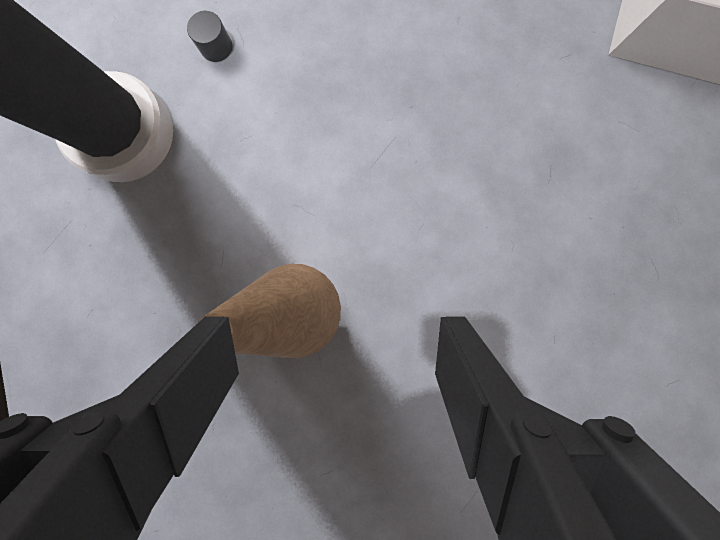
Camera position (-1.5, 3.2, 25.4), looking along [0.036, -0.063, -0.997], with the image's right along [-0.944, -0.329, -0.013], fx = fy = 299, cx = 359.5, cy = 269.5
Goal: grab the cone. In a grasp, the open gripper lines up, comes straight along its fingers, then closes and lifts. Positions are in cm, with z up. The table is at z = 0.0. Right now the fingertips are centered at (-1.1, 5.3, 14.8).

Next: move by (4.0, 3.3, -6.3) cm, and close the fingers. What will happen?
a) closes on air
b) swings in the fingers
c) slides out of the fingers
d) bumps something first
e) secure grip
c
